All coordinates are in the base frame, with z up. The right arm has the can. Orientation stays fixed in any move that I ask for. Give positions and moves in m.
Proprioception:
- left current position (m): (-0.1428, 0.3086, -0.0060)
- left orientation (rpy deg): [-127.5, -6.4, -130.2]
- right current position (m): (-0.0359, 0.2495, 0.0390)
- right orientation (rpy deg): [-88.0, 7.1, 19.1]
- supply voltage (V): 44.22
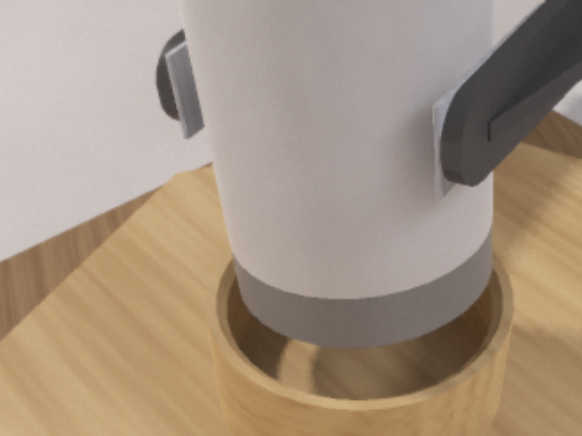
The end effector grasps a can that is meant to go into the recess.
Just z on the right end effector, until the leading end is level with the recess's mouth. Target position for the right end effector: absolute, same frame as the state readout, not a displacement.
(-0.0359, 0.2495, 0.0349)

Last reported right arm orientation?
[-88.0, 7.1, 19.1]

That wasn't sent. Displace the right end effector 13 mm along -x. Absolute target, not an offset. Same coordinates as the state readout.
(-0.0489, 0.2495, 0.0390)
